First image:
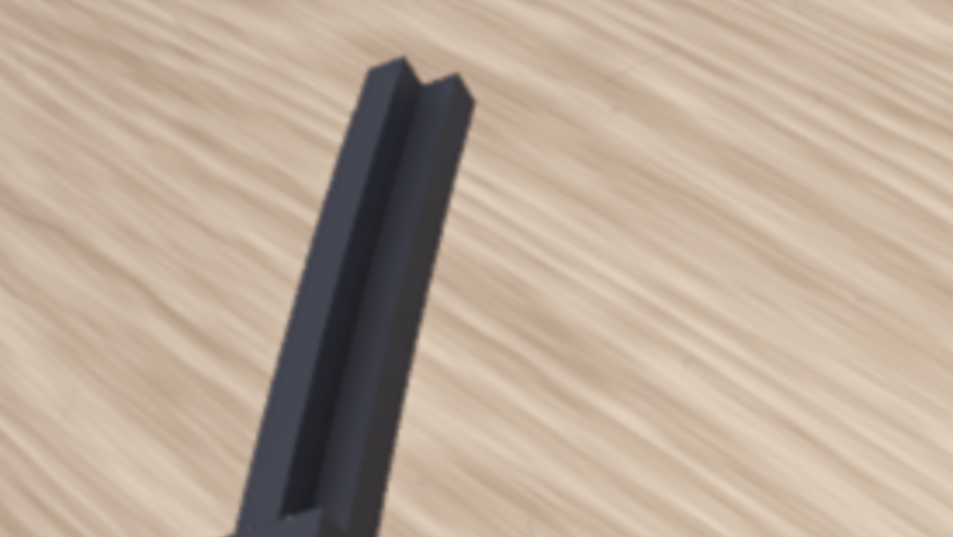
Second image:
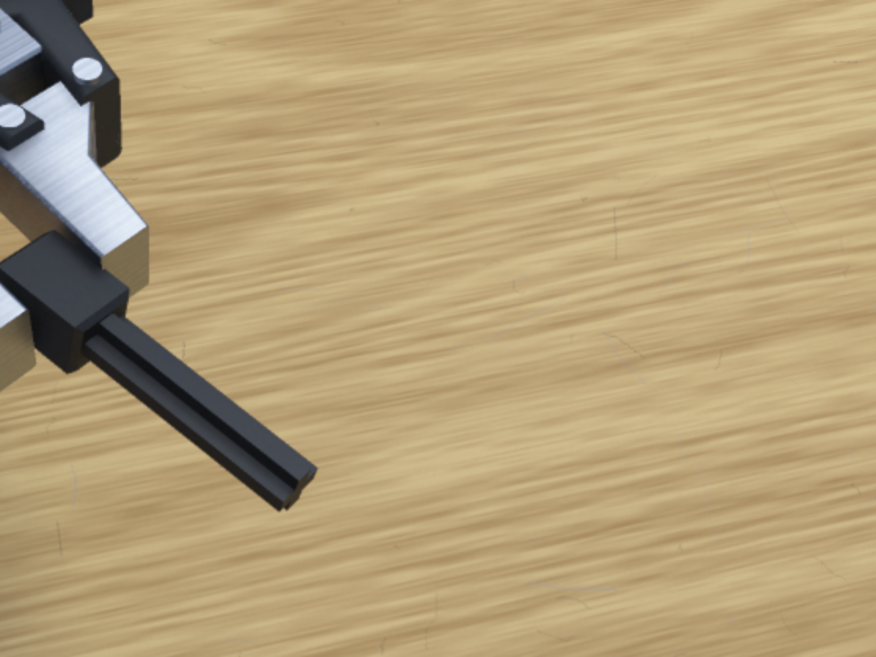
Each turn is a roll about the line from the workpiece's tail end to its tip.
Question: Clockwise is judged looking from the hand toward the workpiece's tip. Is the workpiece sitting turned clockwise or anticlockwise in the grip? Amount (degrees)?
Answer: anticlockwise, 12°

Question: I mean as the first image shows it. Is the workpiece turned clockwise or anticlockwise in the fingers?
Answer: anticlockwise
